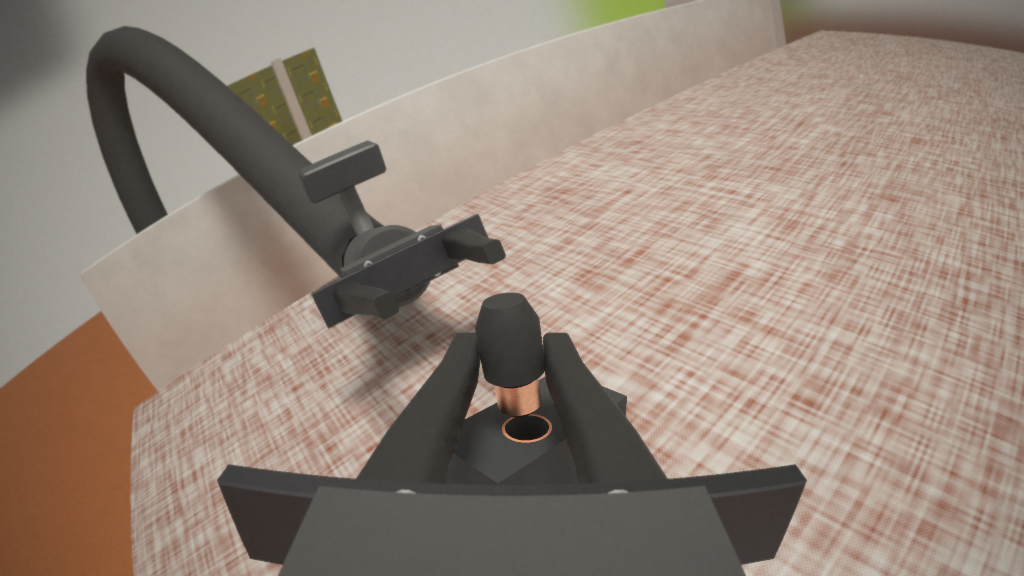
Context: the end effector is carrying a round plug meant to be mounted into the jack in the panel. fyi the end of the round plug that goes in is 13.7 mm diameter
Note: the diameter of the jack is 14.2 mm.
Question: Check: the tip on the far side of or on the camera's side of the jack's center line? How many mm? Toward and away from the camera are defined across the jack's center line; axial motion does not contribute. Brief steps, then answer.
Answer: Tip at [520, 408], jack at [526, 427]
Gap along the axis ≈ 7.4 mm
Pushed straight in, it lands at [521, 427]
Its miss has a component of 0.2 px away from the camera
Scale that way ≈ 1.77 px/mm
Offset = 0.2 / 1.77 = 0.1 mm
Final answer: 0.1 mm to the far side
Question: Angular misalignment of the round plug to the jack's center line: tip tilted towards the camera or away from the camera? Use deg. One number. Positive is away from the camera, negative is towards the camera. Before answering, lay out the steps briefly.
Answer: Tip at [520, 408]
30 mm back along its center line: [507, 322]
If it were straight, that would be at [516, 321]
The difference has a component of 0.6 px towards the camera
At about 1.36 px/mm, that's 0.6 / 1.36 = 0.4 mm
Its rear end leans asin(0.4 / 30) = 1° that way, so its tip points away from the camera
Final answer: +1
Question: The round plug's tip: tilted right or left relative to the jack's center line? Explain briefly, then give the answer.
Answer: Tip at [520, 408]
30 mm back along its center line: [507, 322]
If it were straight, that would be at [516, 321]
The difference has a component of 9.2 px left
At about 3.47 px/mm, that's 9.2 / 3.47 = 2.7 mm
Its rear end leans asin(2.7 / 30) = 5° that way, so its tip points right
Final answer: right
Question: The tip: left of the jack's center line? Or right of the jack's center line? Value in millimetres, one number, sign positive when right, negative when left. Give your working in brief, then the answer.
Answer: Tip at [520, 408], jack at [526, 427]
Gap along the axis ≈ 7.4 mm
Pushed straight in, it lands at [521, 427]
Its miss has a component of 5.5 px left
Scale that way ≈ 3.12 px/mm
Offset = 5.5 / 3.12 = 1.8 mm
Final answer: -1.8
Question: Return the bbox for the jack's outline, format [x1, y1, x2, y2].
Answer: [504, 415, 548, 440]
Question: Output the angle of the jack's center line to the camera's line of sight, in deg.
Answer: 55
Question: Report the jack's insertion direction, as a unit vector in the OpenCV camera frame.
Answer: [0.05, 0.94, 0.33]
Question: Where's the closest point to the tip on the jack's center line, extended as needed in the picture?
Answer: [526, 408]
